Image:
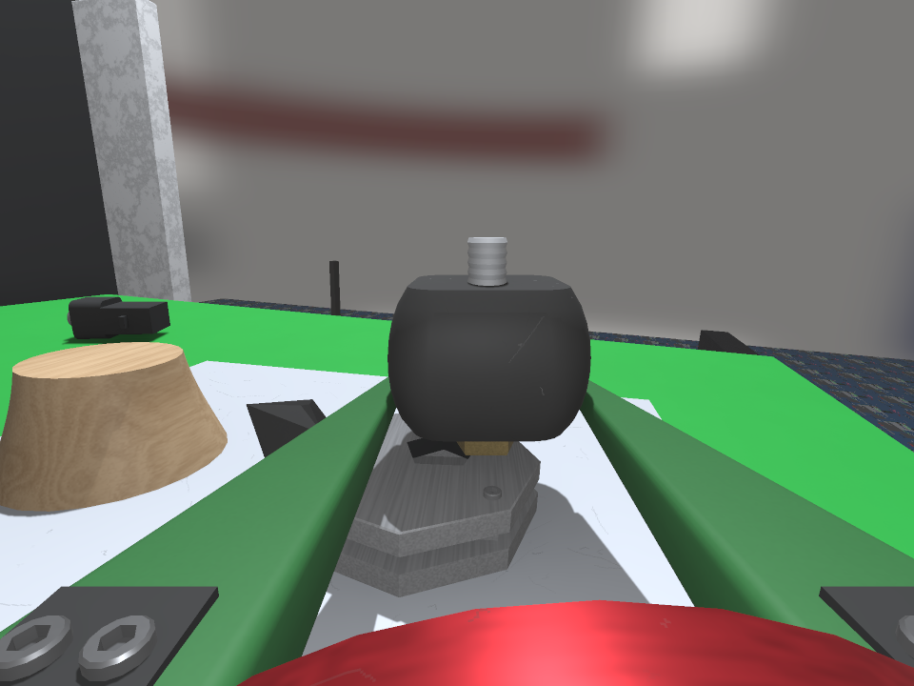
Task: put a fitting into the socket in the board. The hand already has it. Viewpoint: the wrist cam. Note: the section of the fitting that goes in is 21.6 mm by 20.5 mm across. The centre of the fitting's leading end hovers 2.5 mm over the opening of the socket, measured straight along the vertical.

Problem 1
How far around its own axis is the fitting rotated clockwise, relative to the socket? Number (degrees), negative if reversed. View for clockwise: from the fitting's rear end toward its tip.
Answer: -1

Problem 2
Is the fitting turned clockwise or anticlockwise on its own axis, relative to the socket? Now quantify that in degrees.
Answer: Anticlockwise, 1°

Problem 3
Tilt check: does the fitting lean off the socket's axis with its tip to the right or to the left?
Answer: Right

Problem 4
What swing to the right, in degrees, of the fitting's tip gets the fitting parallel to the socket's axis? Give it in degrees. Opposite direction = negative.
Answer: -2

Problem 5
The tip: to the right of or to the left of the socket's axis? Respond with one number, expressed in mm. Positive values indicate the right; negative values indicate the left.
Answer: 14.1

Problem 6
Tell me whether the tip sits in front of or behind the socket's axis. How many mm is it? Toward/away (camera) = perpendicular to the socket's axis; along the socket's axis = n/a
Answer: Behind, 0.8 mm

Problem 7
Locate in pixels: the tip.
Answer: (485, 442)

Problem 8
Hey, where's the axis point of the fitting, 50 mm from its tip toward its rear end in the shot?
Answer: (486, 287)

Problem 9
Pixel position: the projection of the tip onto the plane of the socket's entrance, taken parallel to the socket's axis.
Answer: (484, 449)

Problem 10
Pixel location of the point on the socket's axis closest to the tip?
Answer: (441, 442)
